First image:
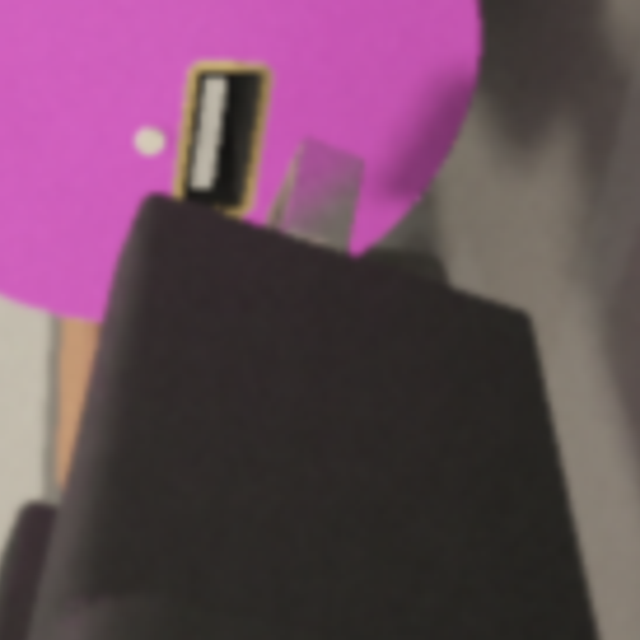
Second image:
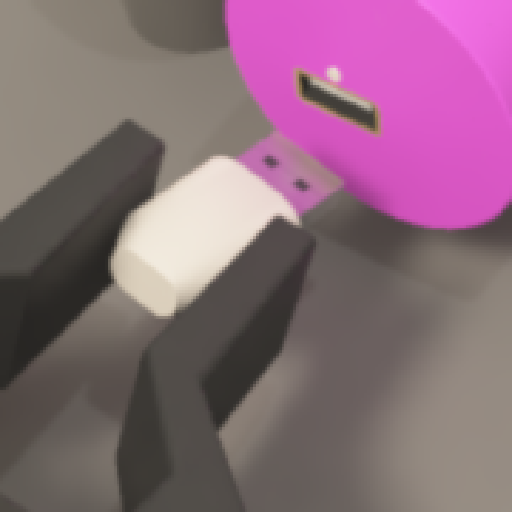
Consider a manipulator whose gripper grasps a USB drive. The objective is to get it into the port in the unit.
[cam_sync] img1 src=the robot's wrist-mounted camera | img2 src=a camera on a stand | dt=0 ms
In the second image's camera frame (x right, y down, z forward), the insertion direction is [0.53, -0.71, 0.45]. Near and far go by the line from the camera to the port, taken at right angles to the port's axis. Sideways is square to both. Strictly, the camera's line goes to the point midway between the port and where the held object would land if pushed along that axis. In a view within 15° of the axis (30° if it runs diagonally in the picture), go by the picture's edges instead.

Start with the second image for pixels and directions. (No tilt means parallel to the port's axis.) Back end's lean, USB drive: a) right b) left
b
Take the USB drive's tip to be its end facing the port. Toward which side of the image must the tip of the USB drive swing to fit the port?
Left
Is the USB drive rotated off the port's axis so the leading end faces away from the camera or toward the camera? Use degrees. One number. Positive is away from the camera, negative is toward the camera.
13.0
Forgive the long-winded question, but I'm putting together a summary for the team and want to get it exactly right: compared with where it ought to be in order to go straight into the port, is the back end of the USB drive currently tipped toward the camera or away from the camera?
Toward
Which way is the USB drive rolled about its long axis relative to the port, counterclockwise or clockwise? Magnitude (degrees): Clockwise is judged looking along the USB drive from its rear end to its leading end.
Clockwise, 12.9°
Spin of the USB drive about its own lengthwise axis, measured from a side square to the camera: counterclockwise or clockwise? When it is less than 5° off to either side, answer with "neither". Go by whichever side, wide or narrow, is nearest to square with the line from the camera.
Counterclockwise
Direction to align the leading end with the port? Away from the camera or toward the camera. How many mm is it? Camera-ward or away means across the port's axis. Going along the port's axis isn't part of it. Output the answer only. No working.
Toward, 4.2 mm
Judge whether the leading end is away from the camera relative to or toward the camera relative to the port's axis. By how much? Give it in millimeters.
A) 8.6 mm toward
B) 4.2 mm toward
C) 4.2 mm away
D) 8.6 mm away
C
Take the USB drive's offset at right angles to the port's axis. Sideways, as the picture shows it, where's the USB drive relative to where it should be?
Too far right
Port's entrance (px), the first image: x=221, y=140
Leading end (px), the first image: x=304, y=208
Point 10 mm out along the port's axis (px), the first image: x=236, y=226
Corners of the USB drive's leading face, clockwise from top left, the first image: x=305, y=132, x=366, y=156, x=304, y=280, x=245, y=257
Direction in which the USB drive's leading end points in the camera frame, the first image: [0.11, -0.46, 0.88]
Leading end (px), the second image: x=307, y=167
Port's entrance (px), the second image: x=337, y=101
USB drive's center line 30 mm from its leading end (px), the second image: x=167, y=266
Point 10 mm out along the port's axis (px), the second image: x=295, y=149
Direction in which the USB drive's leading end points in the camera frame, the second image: [0.55, -0.52, 0.66]
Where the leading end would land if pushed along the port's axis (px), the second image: x=342, y=128
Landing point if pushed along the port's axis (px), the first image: x=288, y=139
